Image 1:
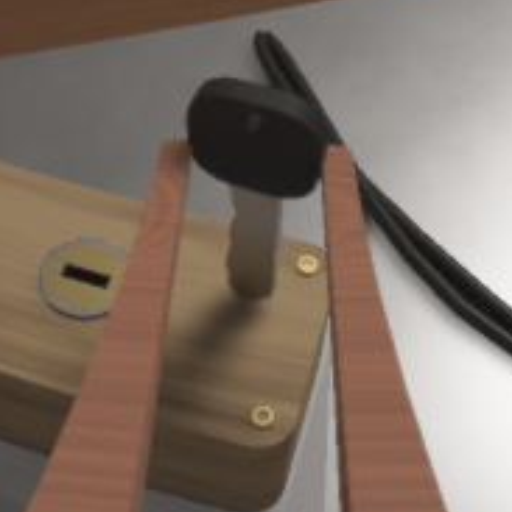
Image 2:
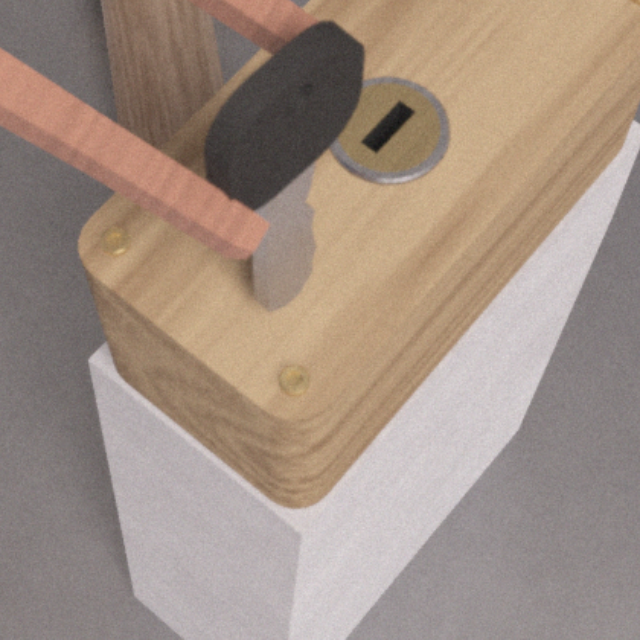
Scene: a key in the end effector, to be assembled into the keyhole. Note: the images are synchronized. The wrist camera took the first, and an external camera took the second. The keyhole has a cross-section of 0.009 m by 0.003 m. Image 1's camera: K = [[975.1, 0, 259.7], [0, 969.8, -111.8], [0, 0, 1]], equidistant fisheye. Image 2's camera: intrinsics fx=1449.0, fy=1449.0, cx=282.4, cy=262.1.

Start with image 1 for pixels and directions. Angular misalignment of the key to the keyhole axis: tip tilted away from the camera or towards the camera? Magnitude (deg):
towards, 1°
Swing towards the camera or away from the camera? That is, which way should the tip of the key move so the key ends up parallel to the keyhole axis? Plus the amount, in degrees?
away, 1°
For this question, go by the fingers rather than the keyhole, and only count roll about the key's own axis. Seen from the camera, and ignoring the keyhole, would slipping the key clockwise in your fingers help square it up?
No
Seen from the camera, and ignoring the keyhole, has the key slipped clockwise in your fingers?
Yes
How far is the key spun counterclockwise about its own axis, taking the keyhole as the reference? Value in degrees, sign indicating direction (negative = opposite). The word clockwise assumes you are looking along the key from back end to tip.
-4
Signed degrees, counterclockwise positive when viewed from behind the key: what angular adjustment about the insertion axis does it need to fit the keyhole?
+4
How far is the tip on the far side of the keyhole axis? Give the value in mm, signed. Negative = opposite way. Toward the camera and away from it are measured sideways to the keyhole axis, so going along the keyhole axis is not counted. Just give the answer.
-6.2
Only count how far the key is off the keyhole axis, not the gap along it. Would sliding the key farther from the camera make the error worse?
No
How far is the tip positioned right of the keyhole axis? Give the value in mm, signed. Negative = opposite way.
29.0
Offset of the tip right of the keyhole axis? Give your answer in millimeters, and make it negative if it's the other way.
29.0
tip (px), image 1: (249, 292)
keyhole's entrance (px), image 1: (86, 276)
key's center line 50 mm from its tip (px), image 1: (257, 113)
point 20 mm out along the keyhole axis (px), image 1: (73, 216)
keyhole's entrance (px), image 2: (388, 127)
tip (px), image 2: (285, 293)
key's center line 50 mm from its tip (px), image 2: (285, 88)
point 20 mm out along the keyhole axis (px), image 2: (395, 45)
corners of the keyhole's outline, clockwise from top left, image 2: (399, 100), (416, 111), (376, 153), (360, 142)
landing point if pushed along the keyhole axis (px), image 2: (285, 294)
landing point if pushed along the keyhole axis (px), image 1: (249, 293)
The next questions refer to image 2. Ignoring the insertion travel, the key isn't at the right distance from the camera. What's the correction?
Move it farther from the camera.
